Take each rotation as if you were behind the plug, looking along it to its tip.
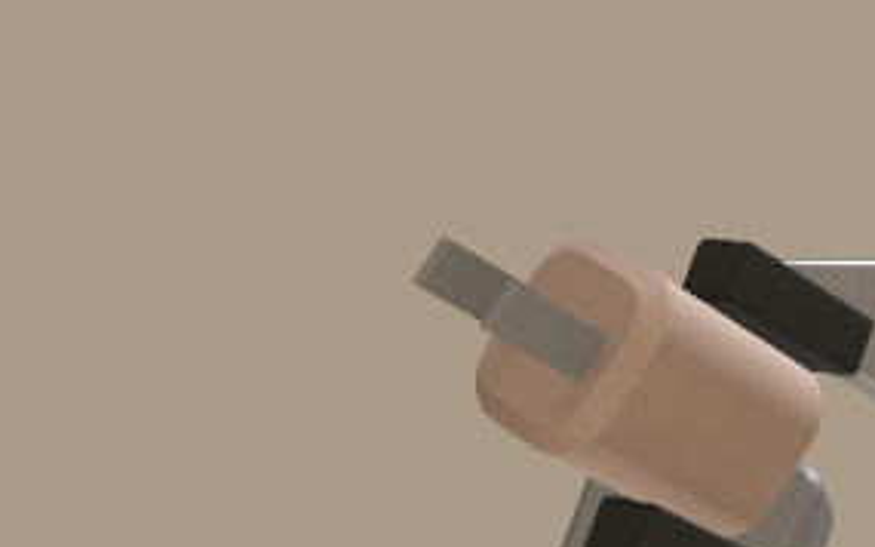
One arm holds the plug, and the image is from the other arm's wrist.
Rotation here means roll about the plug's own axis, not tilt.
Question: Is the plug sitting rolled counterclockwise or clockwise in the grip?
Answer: Counterclockwise
